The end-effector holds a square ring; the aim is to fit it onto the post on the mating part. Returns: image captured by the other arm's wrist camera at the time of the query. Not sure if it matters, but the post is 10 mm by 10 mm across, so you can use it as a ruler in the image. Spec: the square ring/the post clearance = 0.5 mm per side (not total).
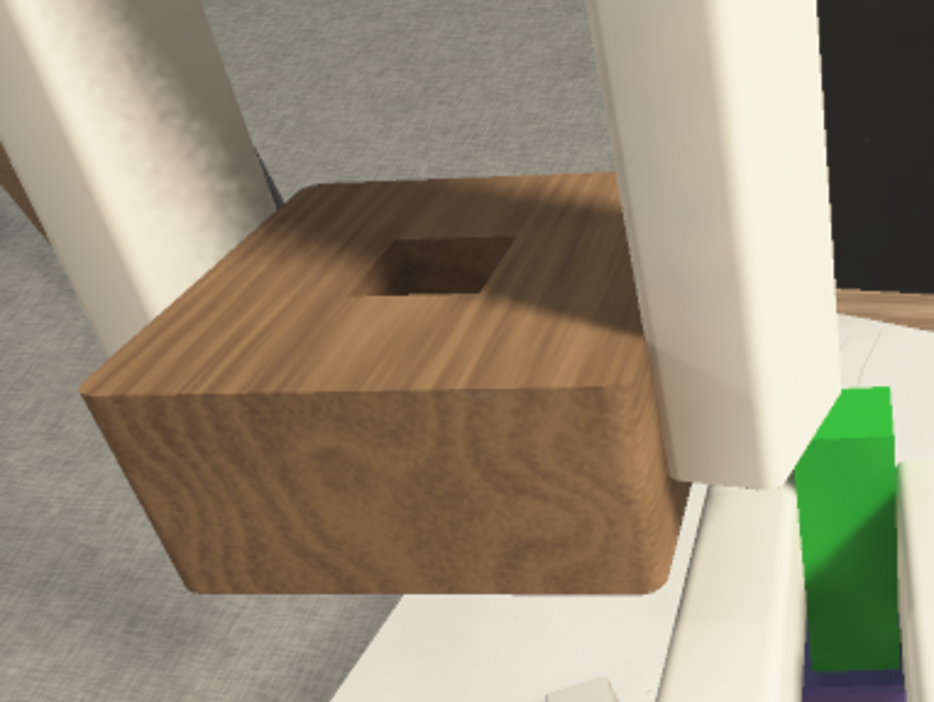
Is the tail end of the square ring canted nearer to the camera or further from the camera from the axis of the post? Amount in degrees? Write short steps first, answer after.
Leading end at (488, 453)
10 mm back along its center line: (461, 359)
If it were straight, that would be at (461, 357)
The difference has a component of 2.0 px nearer to the camera
At about 5.07 px/mm, that's 2.0 / 5.07 = 0.4 mm
Its tail end leans asin(0.4 / 10) = 2° that way, so its leading end points further from the camera
Final answer: nearer, 2°

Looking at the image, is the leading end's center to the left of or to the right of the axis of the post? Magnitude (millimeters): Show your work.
Leading end at (488, 453), post at (842, 412)
Gap along the axis ≈ 3.8 mm
Pushed straight on, it lands at (498, 487)
Its miss has a component of 351.5 px to the left
Scale that way ≈ 10.19 px/mm
Offset = 351.5 / 10.19 = 34.5 mm
Final answer: left, 34.5 mm

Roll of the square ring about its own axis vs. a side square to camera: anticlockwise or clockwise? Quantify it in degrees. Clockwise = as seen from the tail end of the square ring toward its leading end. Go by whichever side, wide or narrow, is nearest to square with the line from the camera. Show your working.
Across its leading end, its midline runs from (285, 456) to (701, 451)
Square to the camera, that would run from (263, 509) to (694, 402)
So it's rolled about 25° clockwise
Final answer: clockwise, 25°

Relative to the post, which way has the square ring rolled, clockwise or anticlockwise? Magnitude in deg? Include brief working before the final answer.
Across its leading end, its midline runs from (285, 456) to (701, 451)
Matched to the post, that would run from (281, 461) to (702, 446)
So it's rolled about 3° clockwise
Final answer: clockwise, 3°

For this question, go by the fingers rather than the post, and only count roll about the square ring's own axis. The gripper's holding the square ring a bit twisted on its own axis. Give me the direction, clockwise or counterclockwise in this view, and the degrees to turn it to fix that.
Clockwise, 14°

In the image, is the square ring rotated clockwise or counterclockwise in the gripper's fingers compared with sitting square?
counterclockwise

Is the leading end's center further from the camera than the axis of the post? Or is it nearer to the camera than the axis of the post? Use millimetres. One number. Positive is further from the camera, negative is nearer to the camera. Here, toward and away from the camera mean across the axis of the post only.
-4.0

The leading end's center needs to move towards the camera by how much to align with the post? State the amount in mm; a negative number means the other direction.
-4.0
